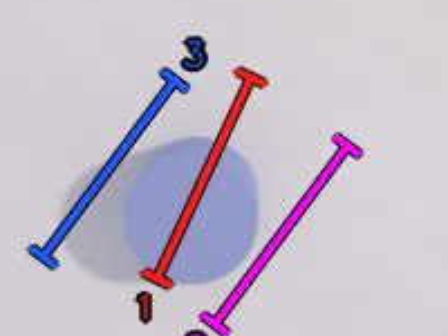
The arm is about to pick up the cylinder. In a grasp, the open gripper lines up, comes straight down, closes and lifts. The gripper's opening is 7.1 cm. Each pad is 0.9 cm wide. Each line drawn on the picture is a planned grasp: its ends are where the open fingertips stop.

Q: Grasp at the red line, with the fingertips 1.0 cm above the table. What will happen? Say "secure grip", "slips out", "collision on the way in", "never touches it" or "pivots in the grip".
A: secure grip
